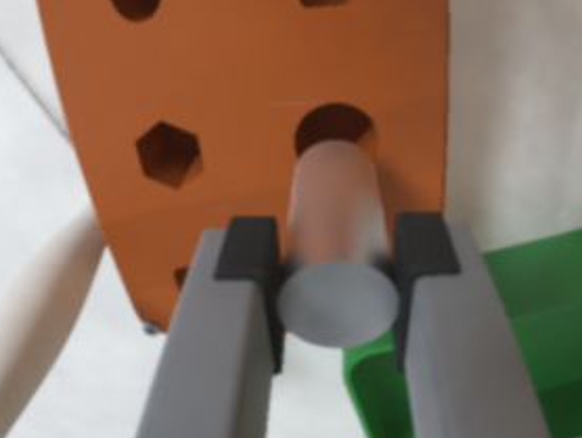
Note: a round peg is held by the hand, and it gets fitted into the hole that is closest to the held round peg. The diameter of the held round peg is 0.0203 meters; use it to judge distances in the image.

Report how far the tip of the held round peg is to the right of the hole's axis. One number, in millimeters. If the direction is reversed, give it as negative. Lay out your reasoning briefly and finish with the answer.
Tip at (335, 177), hole at (336, 142)
Gap along the axis ≈ 10.3 mm
Pushed straight in, it lands at (334, 159)
Its miss has a component of 2.4 px left
Scale that way ≈ 3.78 px/mm
Offset = 2.4 / 3.78 = 0.6 mm
Answer: -0.6
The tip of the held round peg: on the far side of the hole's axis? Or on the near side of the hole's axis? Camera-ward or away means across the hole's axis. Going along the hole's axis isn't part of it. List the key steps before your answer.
Tip at (335, 177), hole at (336, 142)
Gap along the axis ≈ 10.3 mm
Pushed straight in, it lands at (334, 159)
Its miss has a component of 16.5 px to the far side
Scale that way ≈ 3.42 px/mm
Offset = 16.5 / 3.42 = 4.8 mm
Answer: Far side
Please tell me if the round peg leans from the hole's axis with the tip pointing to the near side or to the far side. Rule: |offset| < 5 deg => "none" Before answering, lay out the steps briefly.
Tip at (335, 177)
30 mm back along its center line: (336, 250)
If it were straight, that would be at (336, 251)
The difference has a component of 1.1 px to the near side
At about 4.1 px/mm, that's 1.1 / 4.1 = 0.3 mm
Its rear end leans asin(0.3 / 30) = 1° that way, so its tip points to the far side
Answer: none
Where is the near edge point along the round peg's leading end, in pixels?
(333, 140)
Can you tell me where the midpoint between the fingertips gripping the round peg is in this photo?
(337, 268)
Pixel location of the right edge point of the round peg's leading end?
(375, 176)
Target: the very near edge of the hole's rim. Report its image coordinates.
(335, 102)
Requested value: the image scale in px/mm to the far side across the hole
3.5
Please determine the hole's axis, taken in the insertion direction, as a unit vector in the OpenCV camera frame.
[0.00, -0.51, 0.86]
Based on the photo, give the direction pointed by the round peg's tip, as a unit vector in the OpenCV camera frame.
[0.00, -0.50, 0.87]
